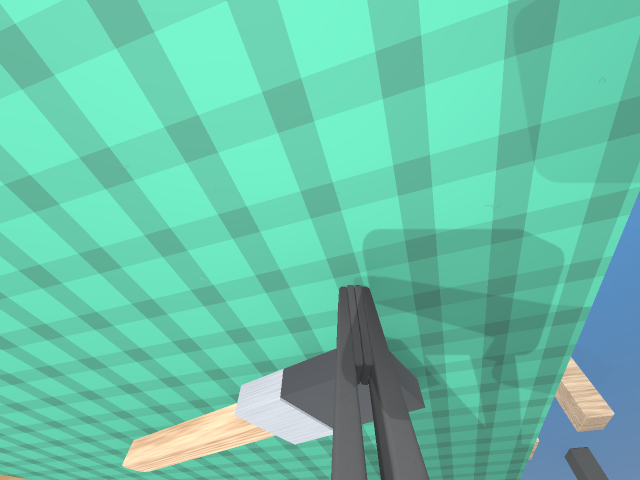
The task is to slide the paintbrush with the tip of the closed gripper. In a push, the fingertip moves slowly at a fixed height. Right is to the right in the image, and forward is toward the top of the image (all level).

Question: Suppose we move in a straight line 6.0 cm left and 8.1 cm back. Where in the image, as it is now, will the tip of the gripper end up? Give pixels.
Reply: (218, 408)

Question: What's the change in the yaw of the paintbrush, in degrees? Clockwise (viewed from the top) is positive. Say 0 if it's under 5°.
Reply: 0

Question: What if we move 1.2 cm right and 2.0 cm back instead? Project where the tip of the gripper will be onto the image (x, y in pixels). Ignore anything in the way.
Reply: (381, 334)
